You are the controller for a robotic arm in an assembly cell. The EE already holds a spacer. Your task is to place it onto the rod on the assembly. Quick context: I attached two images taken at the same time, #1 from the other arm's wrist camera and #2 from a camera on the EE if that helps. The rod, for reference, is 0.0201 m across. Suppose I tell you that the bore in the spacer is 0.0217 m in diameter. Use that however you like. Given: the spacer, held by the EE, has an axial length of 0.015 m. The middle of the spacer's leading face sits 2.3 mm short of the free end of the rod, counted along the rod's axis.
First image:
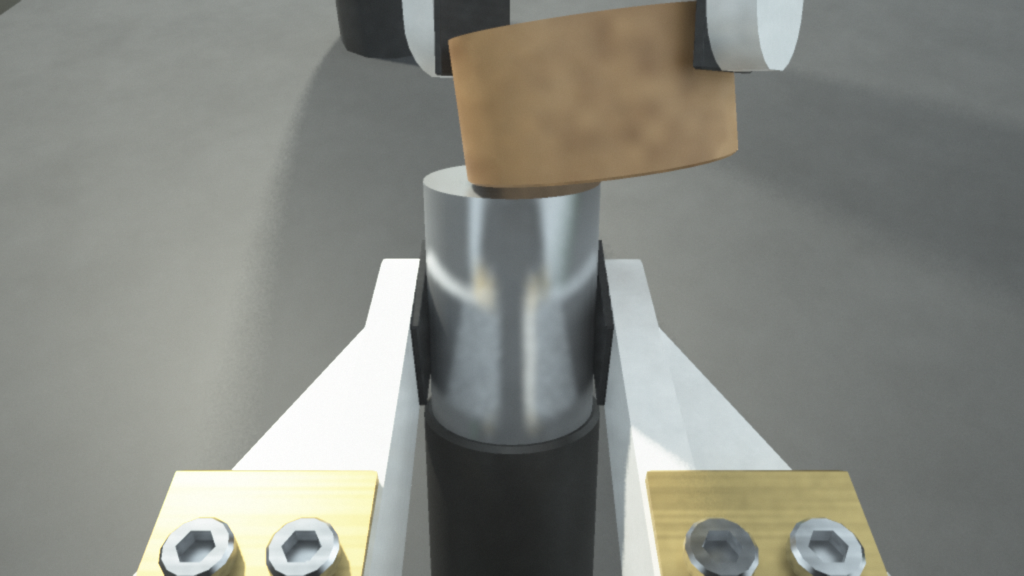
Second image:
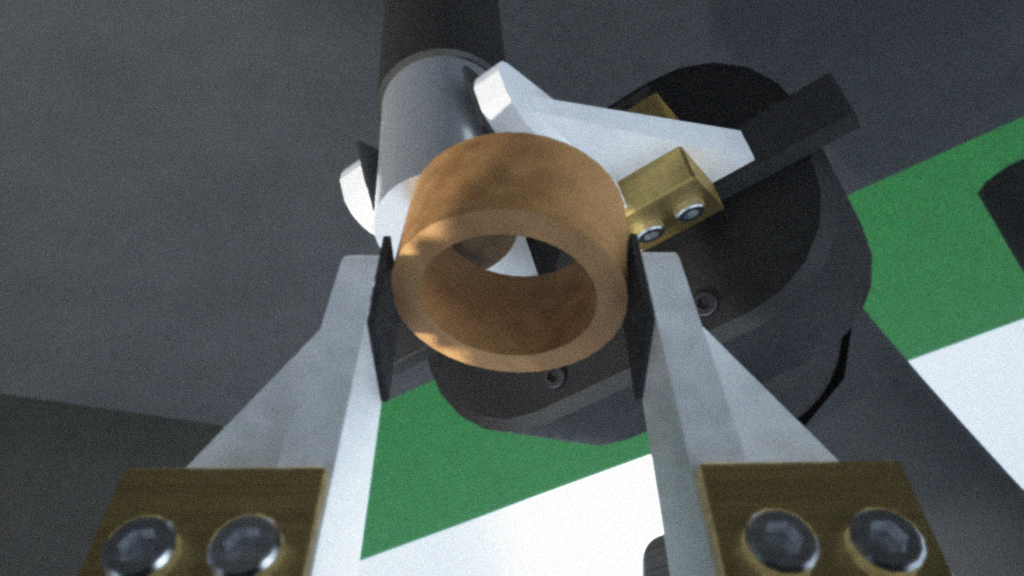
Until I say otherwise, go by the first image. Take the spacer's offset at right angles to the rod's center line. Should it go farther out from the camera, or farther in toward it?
Farther out from the camera, 2.8 mm.

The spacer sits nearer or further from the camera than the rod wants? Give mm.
Nearer, 2.8 mm.

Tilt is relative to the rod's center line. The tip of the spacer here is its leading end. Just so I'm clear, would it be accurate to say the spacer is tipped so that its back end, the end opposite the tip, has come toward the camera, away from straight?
No

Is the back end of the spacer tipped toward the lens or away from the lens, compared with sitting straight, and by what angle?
Away from the lens, 4.8°

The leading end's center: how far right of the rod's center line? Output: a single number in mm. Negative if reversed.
9.7

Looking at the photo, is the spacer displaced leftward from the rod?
No

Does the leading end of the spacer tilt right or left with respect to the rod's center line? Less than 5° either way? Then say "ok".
Right

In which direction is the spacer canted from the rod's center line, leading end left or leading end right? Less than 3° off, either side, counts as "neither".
Right
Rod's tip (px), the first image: x=511, y=178
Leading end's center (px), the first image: x=600, y=164
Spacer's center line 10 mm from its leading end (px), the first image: x=590, y=69
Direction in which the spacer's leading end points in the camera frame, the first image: [0.13, 0.96, 0.25]
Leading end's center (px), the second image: x=517, y=220
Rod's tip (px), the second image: x=446, y=228
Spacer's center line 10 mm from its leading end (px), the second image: x=511, y=272
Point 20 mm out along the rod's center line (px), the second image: x=449, y=338
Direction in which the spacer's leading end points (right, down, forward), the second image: [0.08, -0.72, 0.69]
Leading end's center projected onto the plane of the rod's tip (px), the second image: x=516, y=209
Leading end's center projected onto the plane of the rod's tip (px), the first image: x=599, y=185

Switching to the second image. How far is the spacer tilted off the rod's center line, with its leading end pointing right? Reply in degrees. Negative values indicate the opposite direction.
8.9

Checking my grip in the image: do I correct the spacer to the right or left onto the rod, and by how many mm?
Left, 9.8 mm

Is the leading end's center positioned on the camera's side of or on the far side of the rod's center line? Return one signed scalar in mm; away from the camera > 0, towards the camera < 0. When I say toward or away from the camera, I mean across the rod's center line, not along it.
-2.7

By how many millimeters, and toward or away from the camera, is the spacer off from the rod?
2.7 mm toward the camera.
